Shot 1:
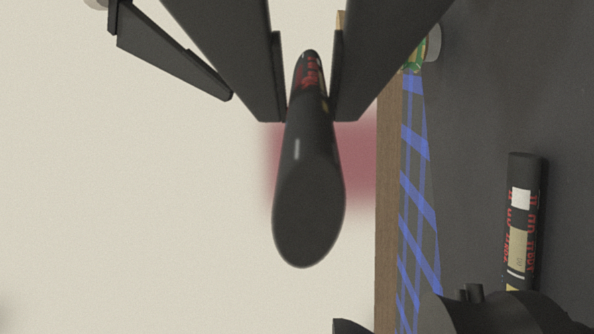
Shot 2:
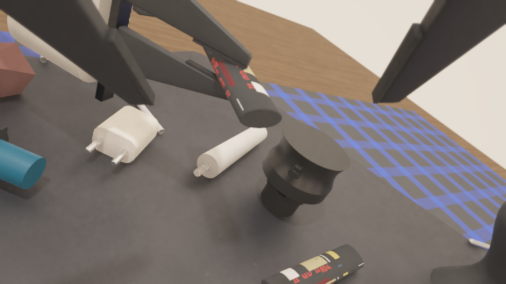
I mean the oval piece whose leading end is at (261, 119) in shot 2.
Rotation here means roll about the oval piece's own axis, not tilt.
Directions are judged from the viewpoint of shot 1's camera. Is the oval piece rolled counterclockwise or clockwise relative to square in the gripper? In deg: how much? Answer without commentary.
clockwise, 8 deg
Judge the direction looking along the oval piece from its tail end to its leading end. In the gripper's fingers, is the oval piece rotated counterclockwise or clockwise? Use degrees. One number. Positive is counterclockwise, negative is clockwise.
-8
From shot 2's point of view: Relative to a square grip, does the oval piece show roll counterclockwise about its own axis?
yes
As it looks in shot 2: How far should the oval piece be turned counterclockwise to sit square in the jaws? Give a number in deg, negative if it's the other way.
-8
